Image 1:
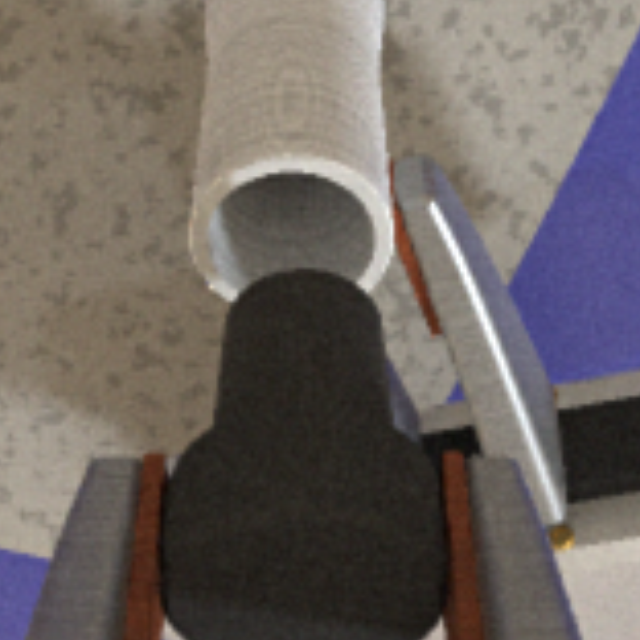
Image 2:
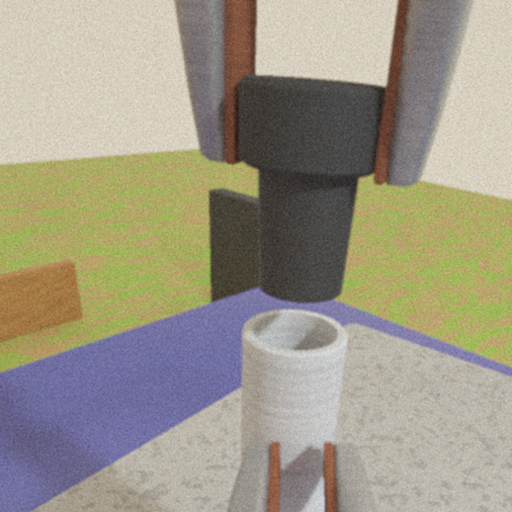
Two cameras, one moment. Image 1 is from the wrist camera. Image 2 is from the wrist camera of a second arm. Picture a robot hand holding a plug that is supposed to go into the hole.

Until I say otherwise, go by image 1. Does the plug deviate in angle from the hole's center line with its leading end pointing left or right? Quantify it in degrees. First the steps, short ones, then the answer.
Leading end at (303, 331)
30 mm back along its center line: (303, 529)
If it were straight, that would be at (303, 529)
The difference has a component of 0.0 px left
At about 9.96 px/mm, that's 0.0 / 9.96 = 0.0 mm
Its tail end leans asin(0.0 / 30) = 0° that way
So: 0 deg
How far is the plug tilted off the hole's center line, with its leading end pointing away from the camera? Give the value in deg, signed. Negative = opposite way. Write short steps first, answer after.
Leading end at (303, 331)
30 mm back along its center line: (303, 529)
If it were straight, that would be at (303, 529)
The difference has a component of 0.0 px towards the camera
At about 6.45 px/mm, that's 0.0 / 6.45 = 0.0 mm
Its tail end leans asin(0.0 / 30) = 0° that way
So: 0
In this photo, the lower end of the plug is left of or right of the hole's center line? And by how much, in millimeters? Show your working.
Leading end at (303, 331), hole at (291, 242)
Gap along the axis ≈ 12.5 mm
Pushed straight in, it lands at (303, 264)
Its miss has a component of 12.4 px right
Scale that way ≈ 8.1 px/mm
Offset = 12.4 / 8.1 = 1.5 mm
So: Right, 1.5 mm
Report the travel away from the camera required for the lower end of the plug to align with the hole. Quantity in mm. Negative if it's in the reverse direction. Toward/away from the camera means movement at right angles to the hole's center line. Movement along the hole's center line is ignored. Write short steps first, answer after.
Image 1: leading end at (303, 331), hole at (291, 242)
Image 2: leading end at (300, 286), hole at (295, 330)
Let g be the gap along the axis, d the offset away from image 1's camera, and s the offset to the right in image 1
s ≈ 1.5 mm
In image 1 it looks 10.3 mm out along the axis: 0.6 g + 0.8 d - 0.01 s = 10.3
In image 2 it looks 9.7 mm out along the axis: 0.9 g - 0.41 d - 0.13 s = 9.7
Solving: g = 12.6 mm, d = 3.5 mm
So: -3.5
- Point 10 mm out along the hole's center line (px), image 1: (290, 294)
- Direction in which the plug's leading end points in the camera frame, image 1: [0.00, -0.66, 0.75]
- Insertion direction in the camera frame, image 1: [0.00, -0.66, 0.75]
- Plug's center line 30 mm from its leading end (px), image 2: (311, 139)
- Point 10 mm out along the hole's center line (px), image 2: (298, 291)
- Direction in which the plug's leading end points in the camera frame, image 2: [-0.07, 0.85, 0.53]
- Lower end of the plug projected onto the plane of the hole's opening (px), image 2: (296, 337)
